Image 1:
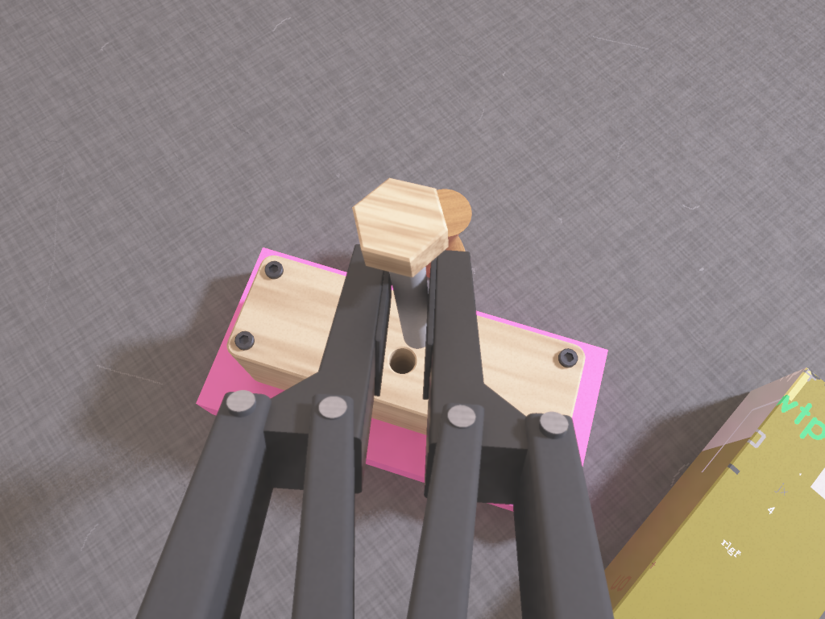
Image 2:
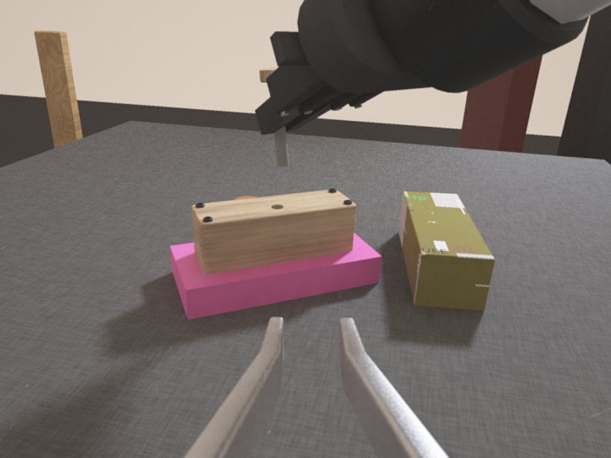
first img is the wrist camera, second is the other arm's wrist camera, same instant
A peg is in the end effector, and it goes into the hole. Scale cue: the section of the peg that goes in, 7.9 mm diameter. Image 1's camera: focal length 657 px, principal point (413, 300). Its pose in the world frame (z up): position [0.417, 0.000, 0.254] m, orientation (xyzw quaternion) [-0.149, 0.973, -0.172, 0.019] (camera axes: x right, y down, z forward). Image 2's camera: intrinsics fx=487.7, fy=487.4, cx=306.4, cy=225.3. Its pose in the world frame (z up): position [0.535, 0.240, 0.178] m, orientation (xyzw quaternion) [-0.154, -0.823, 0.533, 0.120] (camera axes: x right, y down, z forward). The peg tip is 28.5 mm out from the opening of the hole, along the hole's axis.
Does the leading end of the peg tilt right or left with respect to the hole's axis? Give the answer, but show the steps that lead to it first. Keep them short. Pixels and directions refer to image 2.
Leading end at (282, 165)
50 mm back along its center line: (275, 86)
If it were straight, that would be at (283, 86)
The difference has a component of 8.5 px left
At about 1.63 px/mm, that's 8.5 / 1.63 = 5.2 mm
Its upper end leans asin(5.2 / 50) = 6° that way, so its leading end points right
So: right

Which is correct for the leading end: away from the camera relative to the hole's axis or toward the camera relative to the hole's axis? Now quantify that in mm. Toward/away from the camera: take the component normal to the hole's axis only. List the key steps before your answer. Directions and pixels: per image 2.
Image 2: leading end at (282, 165), hole at (277, 206)
Image 1: leading end at (417, 335), hole at (402, 360)
Let g be the gap along the axis, d the offset away from image 2's camera, and s the offset to the right in image 2
s ≈ 3.6 mm
In image 2 it looks 27.3 mm out along the axis: 0.93 g + 0.37 d = 27.3
In image 1 it looks 6.8 mm out along the axis: 0.25 g + 0.76 d - 0.59 s = 6.8
Solving: g = 28.4 mm, d = 2.4 mm
So: away, 2.4 mm

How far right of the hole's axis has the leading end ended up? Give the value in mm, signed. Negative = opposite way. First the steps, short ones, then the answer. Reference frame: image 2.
Leading end at (282, 165), hole at (277, 206)
Gap along the axis ≈ 28.5 mm
Pushed straight in, it lands at (282, 205)
Its miss has a component of 5.3 px right
Scale that way ≈ 1.48 px/mm
Offset = 5.3 / 1.48 = 3.6 mm
So: +3.6

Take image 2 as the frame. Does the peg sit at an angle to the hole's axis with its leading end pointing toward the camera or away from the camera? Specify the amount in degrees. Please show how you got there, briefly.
If it were straight, the peg would be seen about 73° from end-on
It's seen about 74° from end-on
Its upper end leans 74 - 73 = 1° away from the camera, so its leading end points toward the camera
So: toward, 1 deg
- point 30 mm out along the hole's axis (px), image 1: (402, 332)
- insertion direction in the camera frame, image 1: [-0.01, 0.34, 0.94]
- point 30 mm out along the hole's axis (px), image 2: (277, 163)
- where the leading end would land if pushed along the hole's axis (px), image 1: (415, 361)
